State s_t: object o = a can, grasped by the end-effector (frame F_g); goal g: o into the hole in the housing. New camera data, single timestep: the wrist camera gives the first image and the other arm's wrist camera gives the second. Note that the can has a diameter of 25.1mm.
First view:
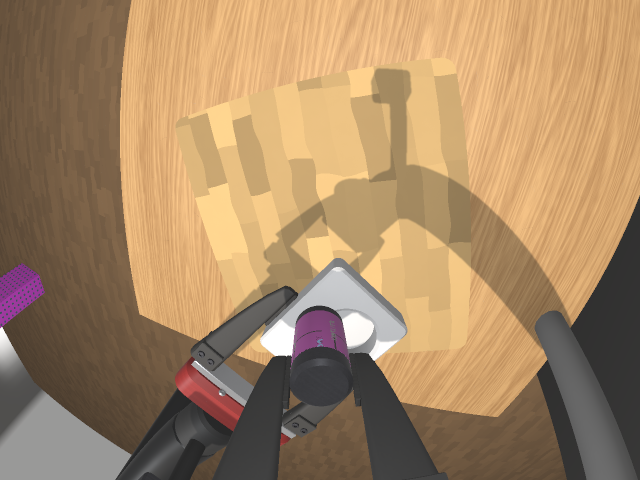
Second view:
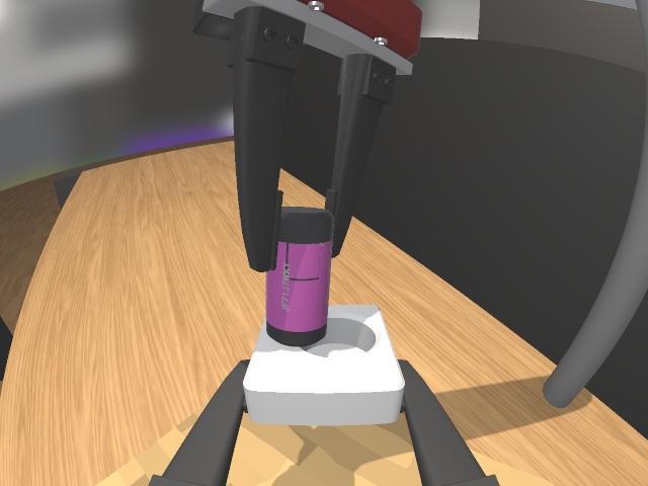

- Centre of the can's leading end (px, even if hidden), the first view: [319, 325]
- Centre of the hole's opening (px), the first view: [345, 339]
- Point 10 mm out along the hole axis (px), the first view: [346, 349]
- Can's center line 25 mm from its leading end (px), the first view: [320, 350]
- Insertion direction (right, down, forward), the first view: [0.06, -0.23, 0.97]
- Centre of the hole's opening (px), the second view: [336, 332]
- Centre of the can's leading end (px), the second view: [296, 334]
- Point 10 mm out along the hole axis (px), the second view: [336, 312]
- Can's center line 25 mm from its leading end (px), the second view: [298, 278]
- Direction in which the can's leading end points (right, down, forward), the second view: [-0.06, 0.98, 0.21]
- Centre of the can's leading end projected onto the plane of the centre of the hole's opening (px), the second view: [296, 336]
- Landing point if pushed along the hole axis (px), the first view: [319, 324]
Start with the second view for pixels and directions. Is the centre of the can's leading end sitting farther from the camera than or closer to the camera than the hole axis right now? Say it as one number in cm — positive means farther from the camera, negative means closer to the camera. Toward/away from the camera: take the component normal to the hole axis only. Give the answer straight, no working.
-0.26
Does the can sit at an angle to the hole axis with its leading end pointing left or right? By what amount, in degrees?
3° left
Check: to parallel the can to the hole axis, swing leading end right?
Yes
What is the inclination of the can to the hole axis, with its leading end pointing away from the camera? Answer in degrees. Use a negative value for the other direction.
-3
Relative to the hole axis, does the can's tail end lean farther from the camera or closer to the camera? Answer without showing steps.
Farther
